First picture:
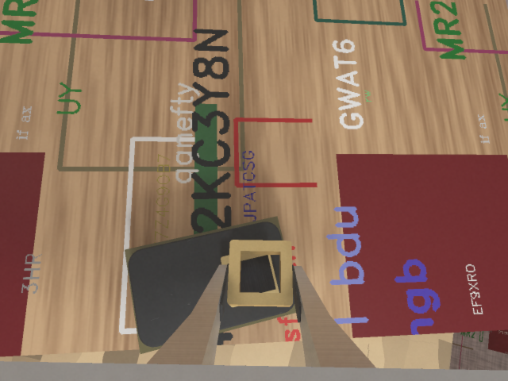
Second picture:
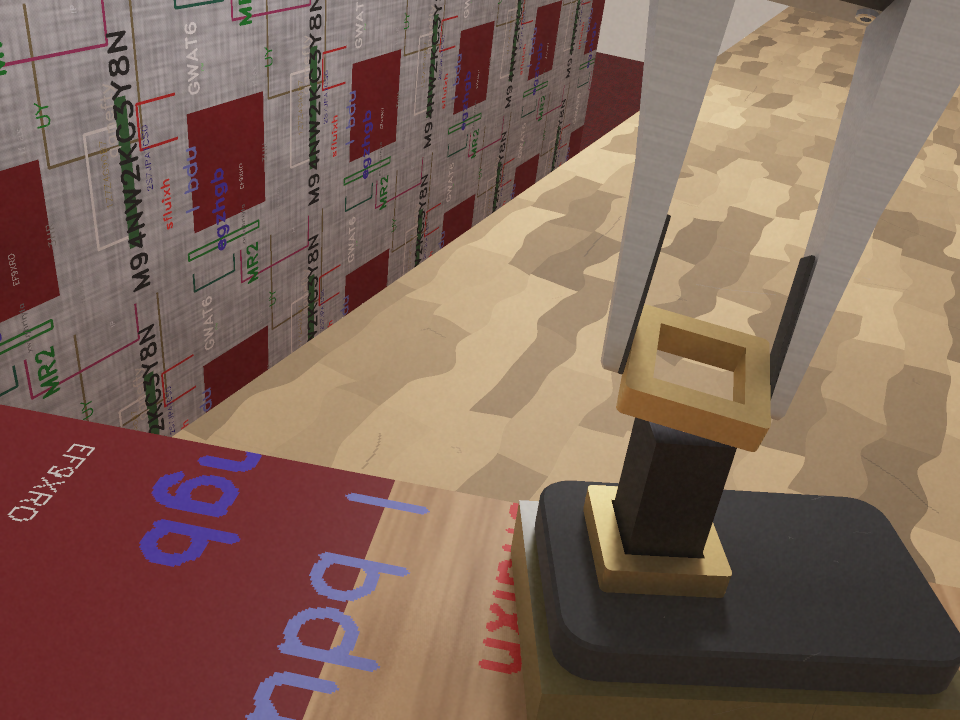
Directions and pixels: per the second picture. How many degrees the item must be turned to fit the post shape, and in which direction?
15° counterclockwise
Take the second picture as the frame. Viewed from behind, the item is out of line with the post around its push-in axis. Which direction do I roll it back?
Counterclockwise
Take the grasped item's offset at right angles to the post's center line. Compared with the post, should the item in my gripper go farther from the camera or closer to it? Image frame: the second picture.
It should go farther from the camera.
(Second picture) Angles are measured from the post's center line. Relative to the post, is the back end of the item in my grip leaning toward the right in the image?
Yes
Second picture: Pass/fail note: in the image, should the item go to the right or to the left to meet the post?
To the right
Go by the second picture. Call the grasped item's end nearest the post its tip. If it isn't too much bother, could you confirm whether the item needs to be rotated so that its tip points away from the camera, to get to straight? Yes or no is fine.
No
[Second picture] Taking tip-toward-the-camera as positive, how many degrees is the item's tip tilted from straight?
-8 degrees
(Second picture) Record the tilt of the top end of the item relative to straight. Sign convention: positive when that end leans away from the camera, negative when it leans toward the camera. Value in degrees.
-8°
